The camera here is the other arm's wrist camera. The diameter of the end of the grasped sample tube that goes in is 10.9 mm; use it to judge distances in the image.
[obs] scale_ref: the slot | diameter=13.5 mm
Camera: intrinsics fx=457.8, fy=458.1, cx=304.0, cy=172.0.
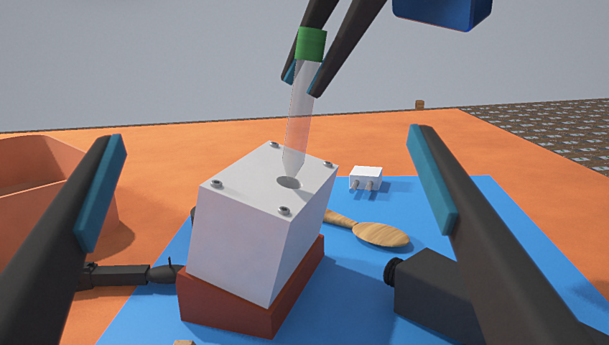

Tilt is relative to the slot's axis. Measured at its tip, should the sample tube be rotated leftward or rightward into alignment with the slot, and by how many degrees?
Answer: Leftward, 5°
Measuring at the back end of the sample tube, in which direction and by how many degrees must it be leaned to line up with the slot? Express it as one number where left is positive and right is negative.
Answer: -5°
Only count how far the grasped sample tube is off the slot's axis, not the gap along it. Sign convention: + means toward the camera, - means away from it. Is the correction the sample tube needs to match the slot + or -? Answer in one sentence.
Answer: The correction is -.
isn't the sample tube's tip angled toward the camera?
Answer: yes
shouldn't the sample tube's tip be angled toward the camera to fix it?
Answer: no
